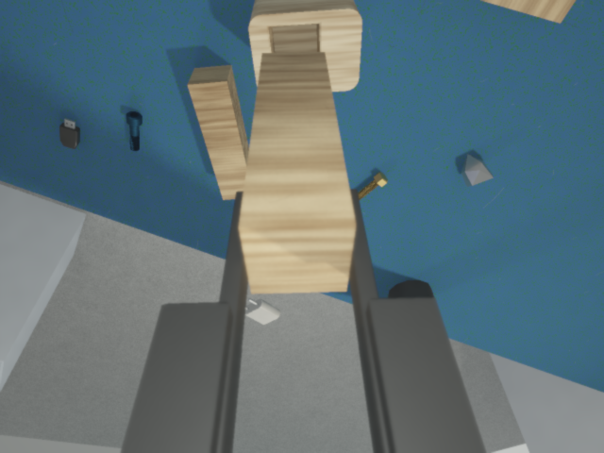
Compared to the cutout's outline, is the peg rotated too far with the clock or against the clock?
with
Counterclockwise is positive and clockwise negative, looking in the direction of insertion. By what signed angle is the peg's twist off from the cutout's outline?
-3°
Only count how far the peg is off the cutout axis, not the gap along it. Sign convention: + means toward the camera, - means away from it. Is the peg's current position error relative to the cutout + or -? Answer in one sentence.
The error is +.
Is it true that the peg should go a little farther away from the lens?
Yes
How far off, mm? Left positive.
1 mm
